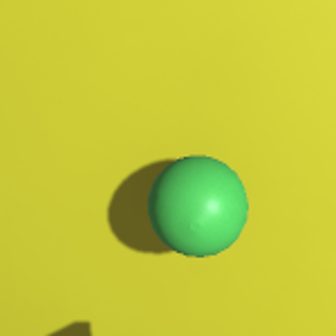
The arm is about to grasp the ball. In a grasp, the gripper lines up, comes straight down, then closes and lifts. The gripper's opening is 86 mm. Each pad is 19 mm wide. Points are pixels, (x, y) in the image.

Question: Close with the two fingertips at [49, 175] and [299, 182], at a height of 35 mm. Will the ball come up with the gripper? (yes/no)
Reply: no
